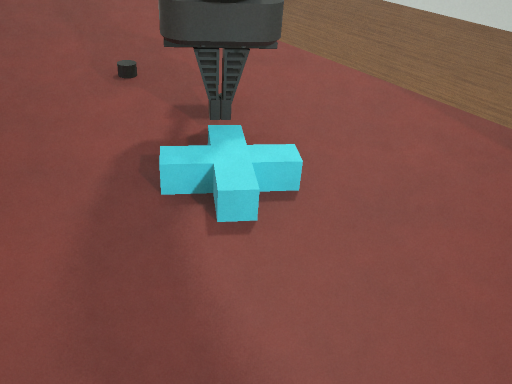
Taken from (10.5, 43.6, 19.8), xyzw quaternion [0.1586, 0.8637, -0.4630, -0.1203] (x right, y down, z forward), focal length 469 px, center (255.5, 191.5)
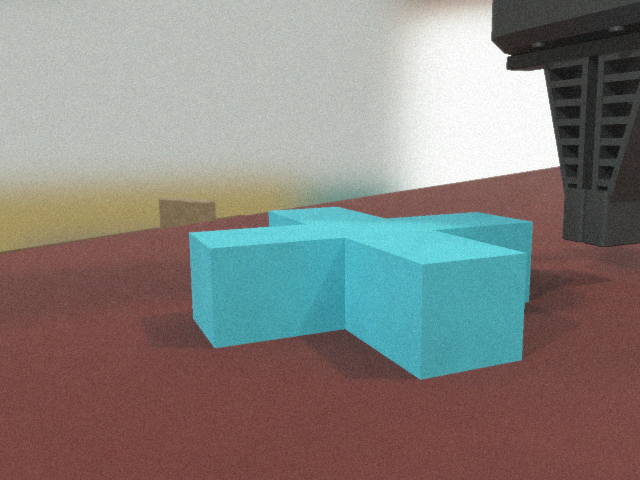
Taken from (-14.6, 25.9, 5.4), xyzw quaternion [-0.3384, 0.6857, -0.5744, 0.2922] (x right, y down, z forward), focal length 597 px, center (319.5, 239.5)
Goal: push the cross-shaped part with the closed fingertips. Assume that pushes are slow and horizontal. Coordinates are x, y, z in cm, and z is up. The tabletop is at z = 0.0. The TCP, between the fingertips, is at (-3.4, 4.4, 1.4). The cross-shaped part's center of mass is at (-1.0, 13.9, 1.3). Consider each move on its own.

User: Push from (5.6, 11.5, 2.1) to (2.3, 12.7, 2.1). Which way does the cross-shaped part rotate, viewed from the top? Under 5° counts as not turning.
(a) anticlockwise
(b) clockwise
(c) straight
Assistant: c

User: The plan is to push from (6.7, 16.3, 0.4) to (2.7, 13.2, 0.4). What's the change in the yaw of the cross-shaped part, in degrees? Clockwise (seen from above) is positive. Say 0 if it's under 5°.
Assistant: 19

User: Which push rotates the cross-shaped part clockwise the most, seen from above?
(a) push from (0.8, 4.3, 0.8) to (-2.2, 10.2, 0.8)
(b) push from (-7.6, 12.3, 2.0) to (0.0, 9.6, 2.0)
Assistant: (a)

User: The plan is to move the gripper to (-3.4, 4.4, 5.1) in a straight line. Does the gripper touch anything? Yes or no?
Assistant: No

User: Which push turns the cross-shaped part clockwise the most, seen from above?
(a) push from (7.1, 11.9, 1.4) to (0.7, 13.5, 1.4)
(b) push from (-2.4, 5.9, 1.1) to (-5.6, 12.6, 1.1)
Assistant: (b)

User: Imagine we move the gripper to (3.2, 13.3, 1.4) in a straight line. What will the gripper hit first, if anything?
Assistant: The cross-shaped part
